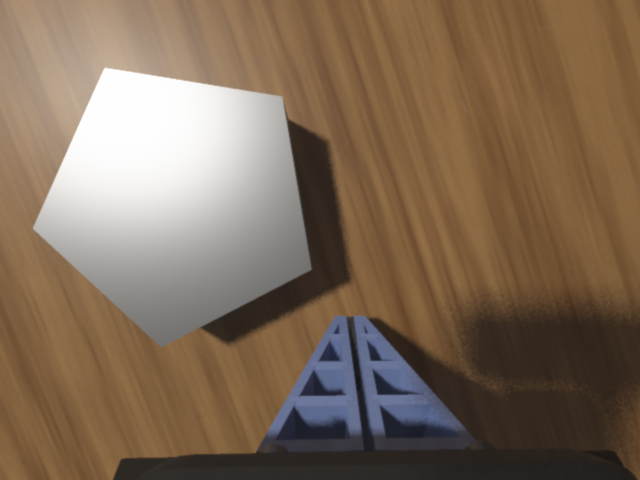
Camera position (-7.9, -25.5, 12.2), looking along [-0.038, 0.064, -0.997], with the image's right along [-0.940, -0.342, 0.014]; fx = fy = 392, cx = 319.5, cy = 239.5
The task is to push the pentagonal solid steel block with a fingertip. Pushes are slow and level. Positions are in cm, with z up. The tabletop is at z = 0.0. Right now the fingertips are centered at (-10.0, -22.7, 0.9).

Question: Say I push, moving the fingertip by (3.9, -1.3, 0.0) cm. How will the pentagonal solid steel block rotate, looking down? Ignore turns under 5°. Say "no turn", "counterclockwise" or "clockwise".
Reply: no turn
